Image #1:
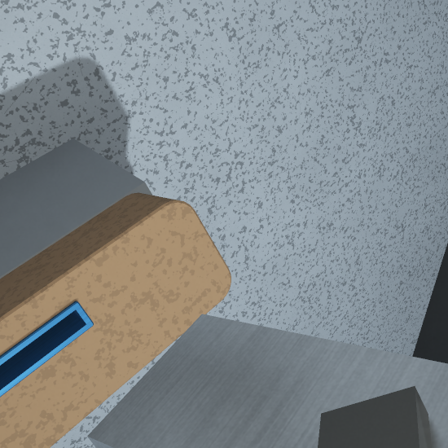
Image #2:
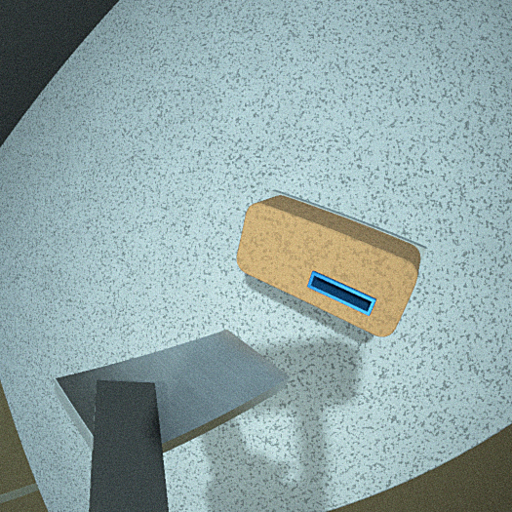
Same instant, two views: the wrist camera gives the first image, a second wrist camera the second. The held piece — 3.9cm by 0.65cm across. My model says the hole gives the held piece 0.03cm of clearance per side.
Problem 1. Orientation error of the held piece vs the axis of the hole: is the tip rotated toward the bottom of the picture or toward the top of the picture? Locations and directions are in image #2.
Down
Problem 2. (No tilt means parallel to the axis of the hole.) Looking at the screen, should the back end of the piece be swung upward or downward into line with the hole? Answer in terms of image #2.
downward
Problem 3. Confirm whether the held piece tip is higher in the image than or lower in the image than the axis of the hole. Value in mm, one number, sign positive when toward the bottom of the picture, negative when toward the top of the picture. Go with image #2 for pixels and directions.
6.5
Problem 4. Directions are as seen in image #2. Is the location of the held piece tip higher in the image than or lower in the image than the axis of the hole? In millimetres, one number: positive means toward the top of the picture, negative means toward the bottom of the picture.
-6.5
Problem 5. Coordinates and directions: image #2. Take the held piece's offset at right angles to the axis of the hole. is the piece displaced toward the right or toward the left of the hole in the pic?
toward the left
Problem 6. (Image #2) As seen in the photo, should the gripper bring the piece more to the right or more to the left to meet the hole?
It should bring it more to the right.
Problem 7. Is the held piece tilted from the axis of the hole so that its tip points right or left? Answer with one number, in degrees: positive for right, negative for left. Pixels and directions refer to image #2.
11
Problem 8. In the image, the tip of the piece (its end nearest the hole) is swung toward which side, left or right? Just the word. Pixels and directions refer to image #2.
right
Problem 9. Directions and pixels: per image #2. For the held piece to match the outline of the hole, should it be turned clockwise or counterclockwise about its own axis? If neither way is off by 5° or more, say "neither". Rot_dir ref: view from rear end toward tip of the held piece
neither
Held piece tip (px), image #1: (155, 378)
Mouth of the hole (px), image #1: (28, 356)
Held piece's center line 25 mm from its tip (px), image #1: (224, 399)
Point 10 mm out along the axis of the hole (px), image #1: (37, 364)
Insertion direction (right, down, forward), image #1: [-0.68, -0.03, 0.73]
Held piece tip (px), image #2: (255, 357)
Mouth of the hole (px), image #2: (340, 293)
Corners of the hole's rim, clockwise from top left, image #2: (314, 275), (371, 301), (367, 312), (310, 285)
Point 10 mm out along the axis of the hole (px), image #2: (336, 299)
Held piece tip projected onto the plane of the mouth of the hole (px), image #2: (315, 295)
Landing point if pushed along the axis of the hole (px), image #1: (55, 308)
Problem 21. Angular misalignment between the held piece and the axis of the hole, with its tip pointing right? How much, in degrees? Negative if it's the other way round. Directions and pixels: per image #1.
-13
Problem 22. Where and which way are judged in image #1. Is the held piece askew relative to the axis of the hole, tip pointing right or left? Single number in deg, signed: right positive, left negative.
-13
